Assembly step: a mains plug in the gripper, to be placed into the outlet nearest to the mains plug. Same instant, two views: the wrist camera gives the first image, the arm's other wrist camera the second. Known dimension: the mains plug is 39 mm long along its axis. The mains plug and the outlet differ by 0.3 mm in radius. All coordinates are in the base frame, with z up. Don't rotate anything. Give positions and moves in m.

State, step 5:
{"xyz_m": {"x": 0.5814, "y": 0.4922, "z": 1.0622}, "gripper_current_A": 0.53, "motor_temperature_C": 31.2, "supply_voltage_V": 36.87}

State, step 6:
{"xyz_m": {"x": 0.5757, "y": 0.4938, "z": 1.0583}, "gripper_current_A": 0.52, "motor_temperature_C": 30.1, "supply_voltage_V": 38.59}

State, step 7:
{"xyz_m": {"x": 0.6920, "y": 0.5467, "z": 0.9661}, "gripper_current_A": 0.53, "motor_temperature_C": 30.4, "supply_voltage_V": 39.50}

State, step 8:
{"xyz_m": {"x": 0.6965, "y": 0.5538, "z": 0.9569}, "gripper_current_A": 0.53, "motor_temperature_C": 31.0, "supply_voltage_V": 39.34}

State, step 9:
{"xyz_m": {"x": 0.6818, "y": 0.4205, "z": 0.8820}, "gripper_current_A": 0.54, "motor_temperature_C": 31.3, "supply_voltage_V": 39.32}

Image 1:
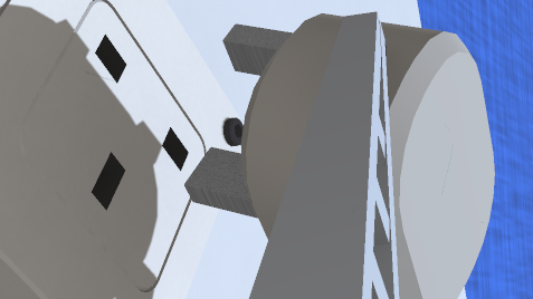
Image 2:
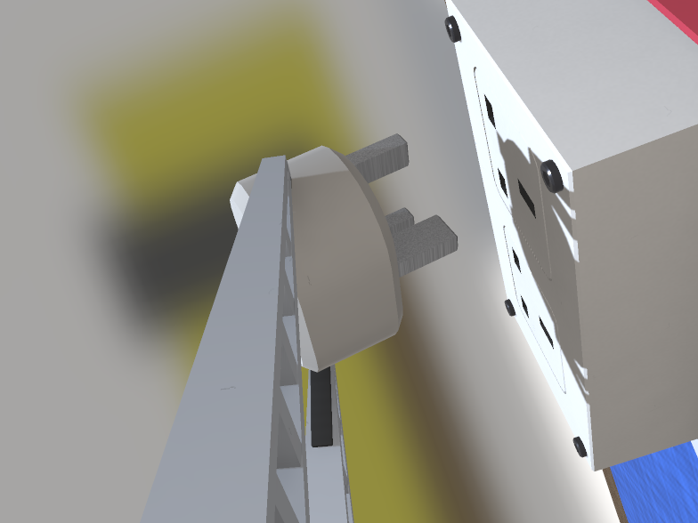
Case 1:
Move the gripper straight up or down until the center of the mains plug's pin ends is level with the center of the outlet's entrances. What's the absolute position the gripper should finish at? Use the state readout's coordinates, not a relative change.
{"x": 0.6818, "y": 0.4205, "z": 0.8629}

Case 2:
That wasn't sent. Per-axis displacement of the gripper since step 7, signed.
{"x": -0.0102, "y": -0.1262, "z": -0.0841}

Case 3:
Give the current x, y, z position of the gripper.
{"x": 0.6818, "y": 0.4205, "z": 0.8820}
